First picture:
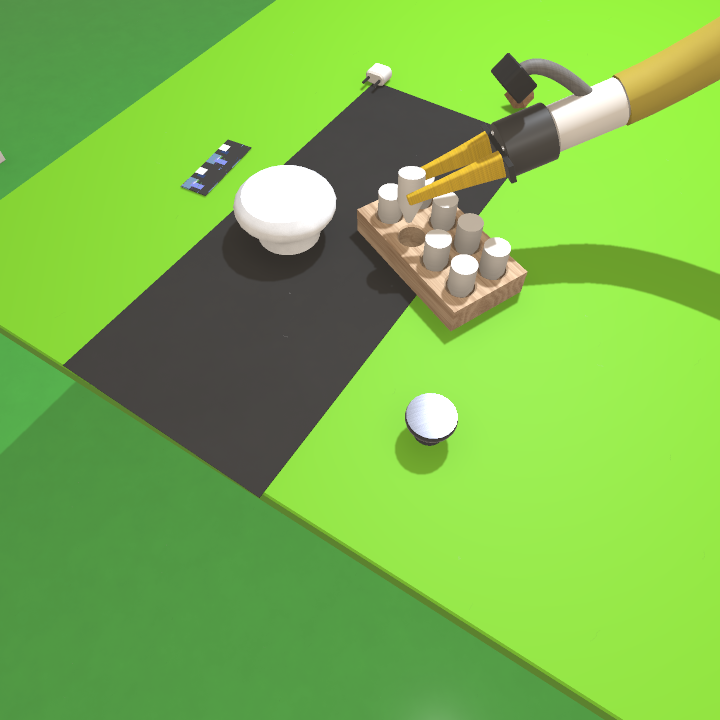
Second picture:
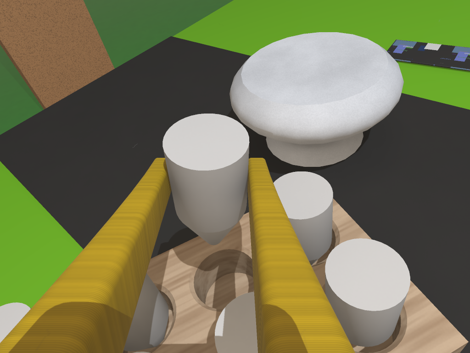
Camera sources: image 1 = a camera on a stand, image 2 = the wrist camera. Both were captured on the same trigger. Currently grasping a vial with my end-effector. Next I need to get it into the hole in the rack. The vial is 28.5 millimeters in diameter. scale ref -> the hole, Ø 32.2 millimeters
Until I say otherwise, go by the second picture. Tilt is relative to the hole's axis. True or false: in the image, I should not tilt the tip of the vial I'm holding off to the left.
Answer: True

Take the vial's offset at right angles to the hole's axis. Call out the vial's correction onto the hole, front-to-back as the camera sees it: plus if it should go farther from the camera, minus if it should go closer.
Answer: -5.1 mm

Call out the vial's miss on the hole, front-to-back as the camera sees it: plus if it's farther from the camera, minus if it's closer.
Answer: +5.1 mm

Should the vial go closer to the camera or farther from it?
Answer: Closer

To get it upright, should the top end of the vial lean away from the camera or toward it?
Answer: away

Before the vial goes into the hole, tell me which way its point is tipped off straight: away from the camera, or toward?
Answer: Away
